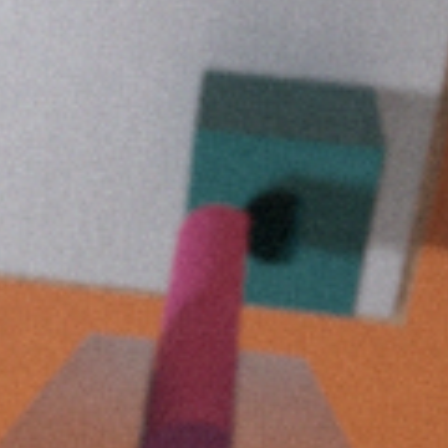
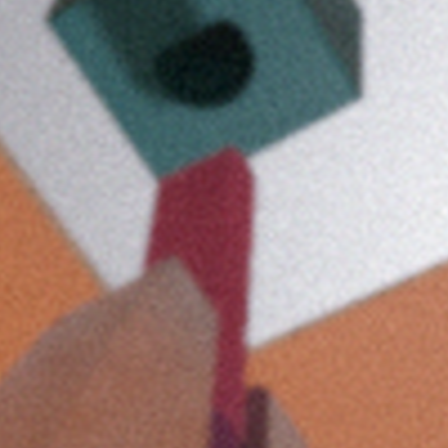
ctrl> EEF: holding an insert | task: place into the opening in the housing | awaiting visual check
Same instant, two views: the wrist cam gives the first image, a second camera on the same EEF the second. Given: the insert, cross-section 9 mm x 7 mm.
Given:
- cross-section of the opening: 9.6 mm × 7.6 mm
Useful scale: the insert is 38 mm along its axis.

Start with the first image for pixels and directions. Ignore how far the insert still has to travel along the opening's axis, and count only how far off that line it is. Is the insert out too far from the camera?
No

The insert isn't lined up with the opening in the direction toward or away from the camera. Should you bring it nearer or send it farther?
Farther

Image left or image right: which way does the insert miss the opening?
Image left

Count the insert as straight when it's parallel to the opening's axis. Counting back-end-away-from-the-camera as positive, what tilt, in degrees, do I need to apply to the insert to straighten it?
-2 degrees

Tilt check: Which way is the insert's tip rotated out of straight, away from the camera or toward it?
The tip is rotated 2° toward the camera.
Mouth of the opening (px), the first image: [276, 228]
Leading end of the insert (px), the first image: [217, 243]
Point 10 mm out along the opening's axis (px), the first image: [277, 268]
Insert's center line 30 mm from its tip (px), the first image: [200, 406]
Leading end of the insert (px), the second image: [207, 186]
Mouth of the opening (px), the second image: [203, 61]
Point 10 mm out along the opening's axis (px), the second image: [192, 108]
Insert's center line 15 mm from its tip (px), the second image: [196, 273]
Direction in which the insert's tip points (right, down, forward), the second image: [0.10, -0.56, 0.82]
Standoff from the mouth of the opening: 10.9 mm
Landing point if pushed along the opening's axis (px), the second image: [217, 132]
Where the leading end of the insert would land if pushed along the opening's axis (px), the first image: [221, 201]

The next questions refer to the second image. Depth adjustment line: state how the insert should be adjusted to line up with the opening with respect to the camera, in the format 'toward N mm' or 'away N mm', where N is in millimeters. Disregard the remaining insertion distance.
toward 6.6 mm
